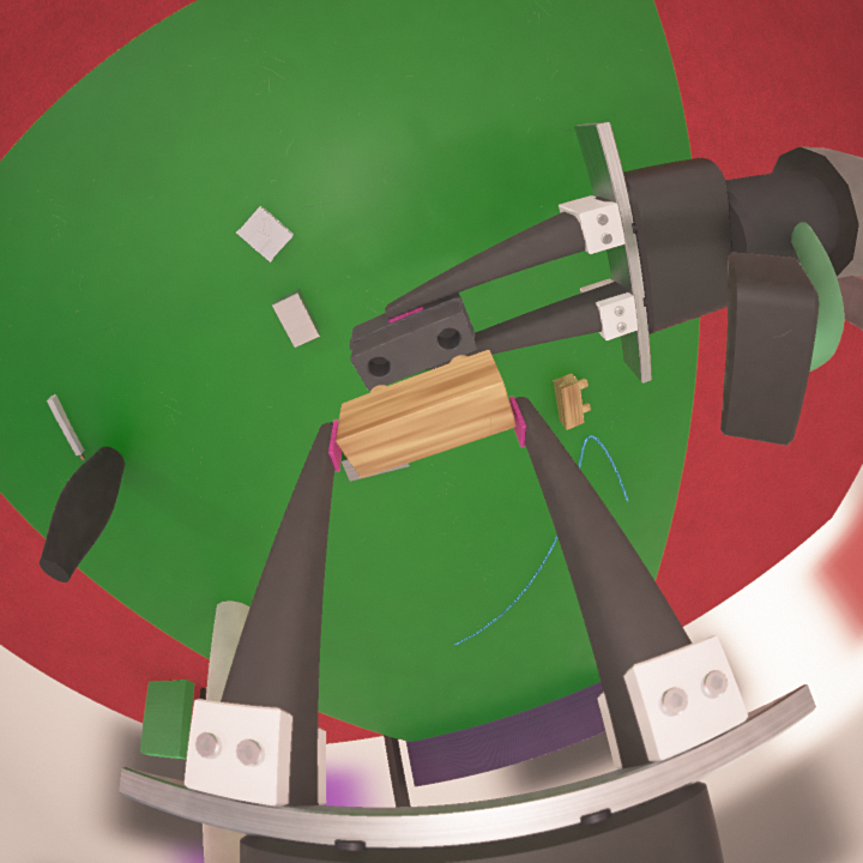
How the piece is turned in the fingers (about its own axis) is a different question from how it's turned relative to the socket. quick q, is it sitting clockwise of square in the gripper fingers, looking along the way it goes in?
no
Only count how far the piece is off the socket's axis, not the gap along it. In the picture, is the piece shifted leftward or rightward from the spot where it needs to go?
It's shifted rightward.
